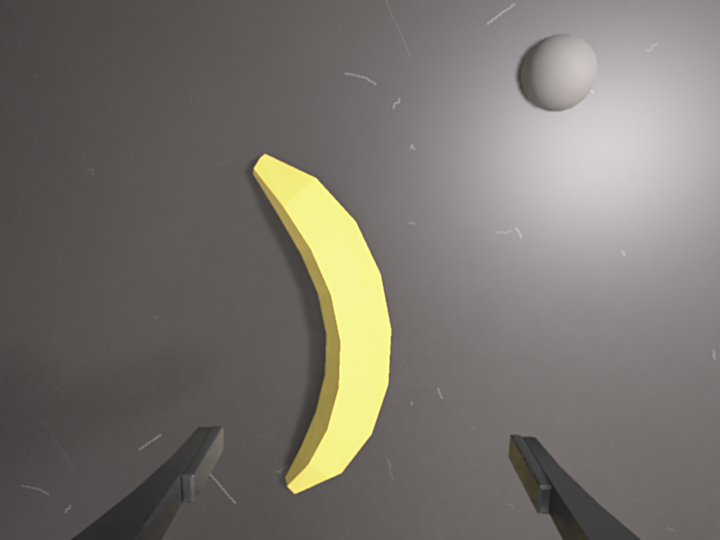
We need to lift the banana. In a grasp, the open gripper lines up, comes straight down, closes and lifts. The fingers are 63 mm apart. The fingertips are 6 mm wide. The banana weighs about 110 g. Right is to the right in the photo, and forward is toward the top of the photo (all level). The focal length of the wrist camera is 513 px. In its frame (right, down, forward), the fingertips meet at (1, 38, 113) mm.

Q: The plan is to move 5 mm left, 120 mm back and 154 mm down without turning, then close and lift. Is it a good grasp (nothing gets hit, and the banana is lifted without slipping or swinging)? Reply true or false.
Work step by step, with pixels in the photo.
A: Open fingertips: (300, 504) and (413, 508)
Their height above the table: 16 mm
Way in: clear.
Between the pads: nothing. They close 9 mm to the side of it.
Answer: false
